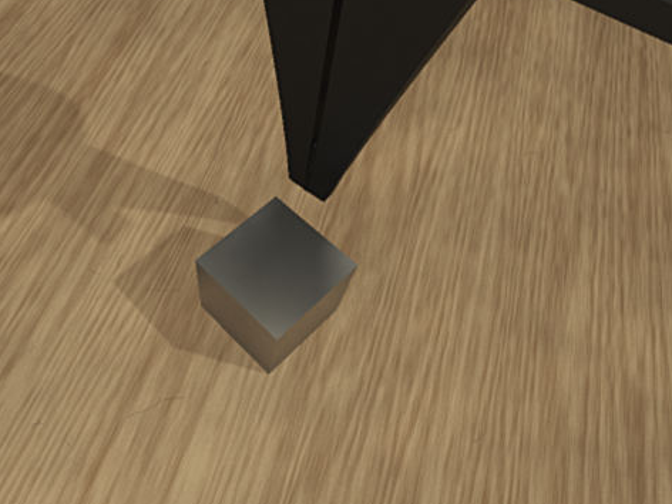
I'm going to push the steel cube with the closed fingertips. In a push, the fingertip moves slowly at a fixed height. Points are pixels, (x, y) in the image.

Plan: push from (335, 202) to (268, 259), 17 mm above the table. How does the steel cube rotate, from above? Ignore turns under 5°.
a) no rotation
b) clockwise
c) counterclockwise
c
